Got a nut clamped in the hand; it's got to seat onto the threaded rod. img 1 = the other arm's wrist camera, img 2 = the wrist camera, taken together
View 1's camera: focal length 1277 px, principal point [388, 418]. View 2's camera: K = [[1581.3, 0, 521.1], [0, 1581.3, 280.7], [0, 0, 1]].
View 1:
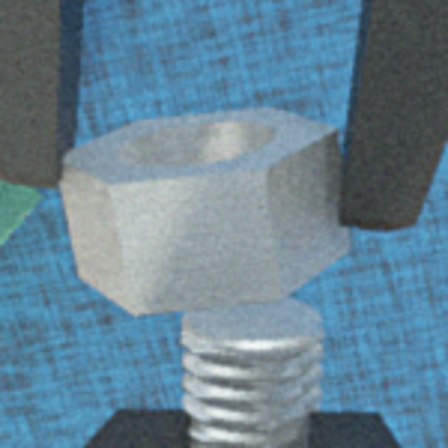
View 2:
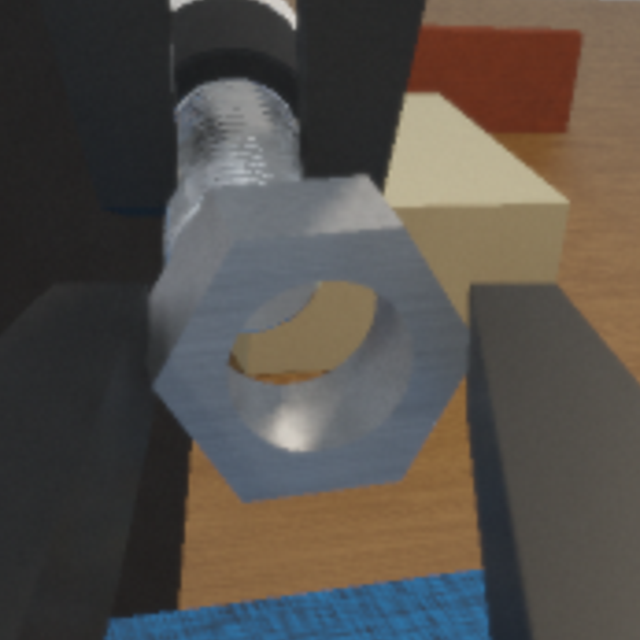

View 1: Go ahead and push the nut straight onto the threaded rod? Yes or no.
No. Tilt the nut's rear end 8° to the right, pivoting on its leading end. Shift the nut 3.9 mm to the right and 2.6 mm toward the viewer. Then slide it straight on.
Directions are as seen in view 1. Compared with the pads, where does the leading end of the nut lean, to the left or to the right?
right
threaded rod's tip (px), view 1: [252, 316]
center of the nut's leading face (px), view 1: [215, 265]
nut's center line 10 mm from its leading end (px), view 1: [201, 176]
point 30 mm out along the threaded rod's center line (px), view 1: [252, 33]
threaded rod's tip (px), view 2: [246, 264]
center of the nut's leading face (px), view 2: [291, 305]
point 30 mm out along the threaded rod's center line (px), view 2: [260, 411]
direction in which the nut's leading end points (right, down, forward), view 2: [-0.33, -0.39, 0.86]
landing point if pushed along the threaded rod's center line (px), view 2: [288, 284]
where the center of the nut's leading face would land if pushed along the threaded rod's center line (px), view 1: [216, 308]
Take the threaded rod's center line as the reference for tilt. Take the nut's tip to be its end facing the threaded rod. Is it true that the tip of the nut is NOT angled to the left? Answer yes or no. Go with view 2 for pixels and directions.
no
